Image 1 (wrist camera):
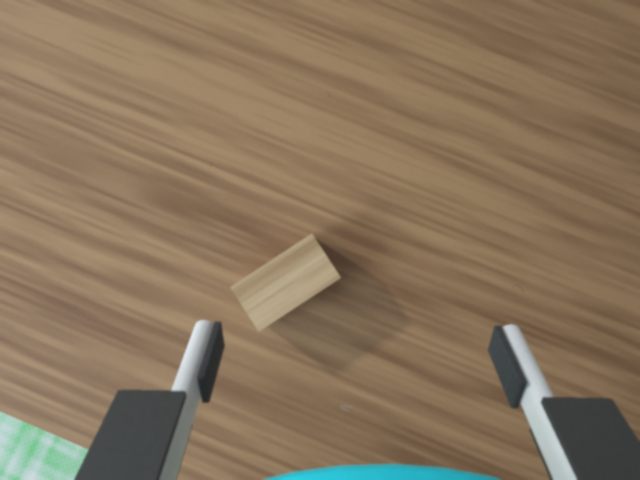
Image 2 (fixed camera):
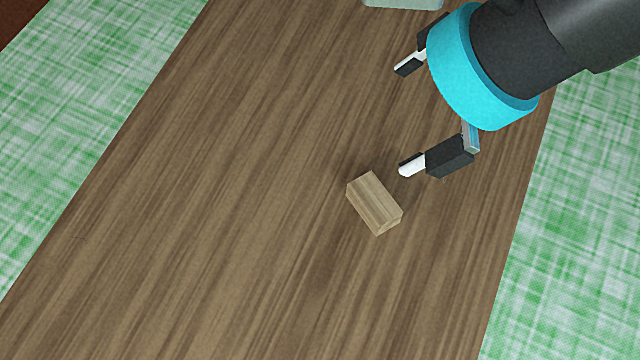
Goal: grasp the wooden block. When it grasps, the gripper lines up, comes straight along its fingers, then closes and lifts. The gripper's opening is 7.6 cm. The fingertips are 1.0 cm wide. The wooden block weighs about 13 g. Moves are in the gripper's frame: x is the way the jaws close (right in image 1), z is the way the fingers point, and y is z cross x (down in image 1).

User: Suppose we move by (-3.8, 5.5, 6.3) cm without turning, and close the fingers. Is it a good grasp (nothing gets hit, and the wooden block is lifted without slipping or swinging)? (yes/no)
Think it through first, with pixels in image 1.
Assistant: Open fingertips: (183, 323) and (344, 326)
Their height above the table: 0.8 cm
Way in: clear.
The fingers overlap it by 0.9 cm from their tips.
They meet a corner or a slope.
That's too steep for friction to hold.
Answer: no

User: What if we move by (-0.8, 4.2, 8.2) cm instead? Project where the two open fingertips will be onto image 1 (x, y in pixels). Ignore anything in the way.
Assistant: (251, 277) and (406, 279)

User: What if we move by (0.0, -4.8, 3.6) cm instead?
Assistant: (229, 128) and (486, 130)

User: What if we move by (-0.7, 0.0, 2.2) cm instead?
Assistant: (216, 284) and (448, 287)

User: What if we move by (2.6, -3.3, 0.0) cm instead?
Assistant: (312, 235) and (624, 238)
